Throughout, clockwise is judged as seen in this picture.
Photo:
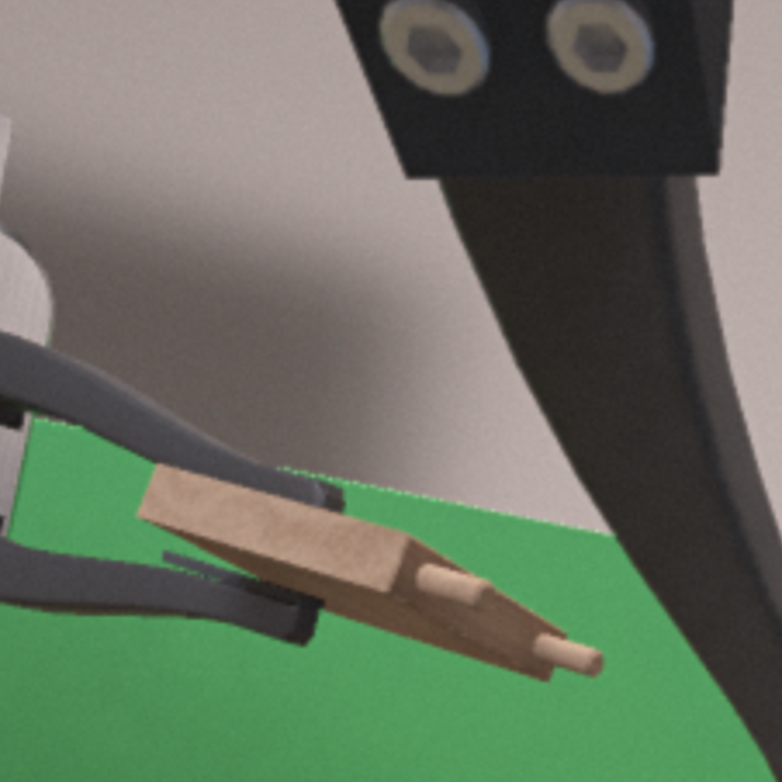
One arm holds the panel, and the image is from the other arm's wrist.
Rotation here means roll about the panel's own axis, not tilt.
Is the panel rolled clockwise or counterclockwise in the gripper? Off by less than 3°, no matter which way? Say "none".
clockwise
